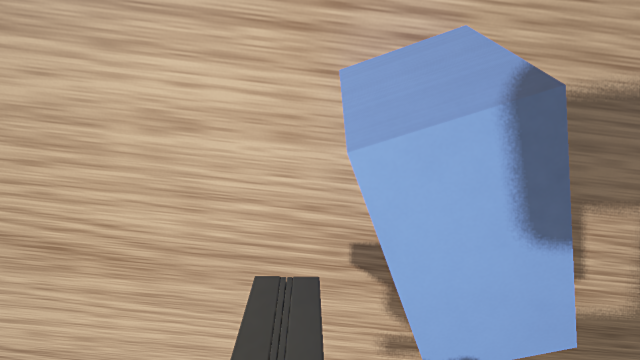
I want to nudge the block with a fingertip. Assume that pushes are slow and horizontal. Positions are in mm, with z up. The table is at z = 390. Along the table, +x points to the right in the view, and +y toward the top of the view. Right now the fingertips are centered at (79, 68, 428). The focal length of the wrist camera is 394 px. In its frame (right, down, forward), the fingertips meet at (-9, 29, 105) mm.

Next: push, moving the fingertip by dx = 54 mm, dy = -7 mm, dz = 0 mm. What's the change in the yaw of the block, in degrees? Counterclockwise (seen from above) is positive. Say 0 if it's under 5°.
36

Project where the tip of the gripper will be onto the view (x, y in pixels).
(484, 309)

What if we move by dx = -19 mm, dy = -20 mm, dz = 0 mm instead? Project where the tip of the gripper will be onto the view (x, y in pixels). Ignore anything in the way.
(227, 336)

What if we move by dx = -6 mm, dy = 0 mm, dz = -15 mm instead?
(271, 251)

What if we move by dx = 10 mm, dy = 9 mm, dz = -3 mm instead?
(326, 258)

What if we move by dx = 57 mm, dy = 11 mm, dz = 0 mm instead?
(513, 259)
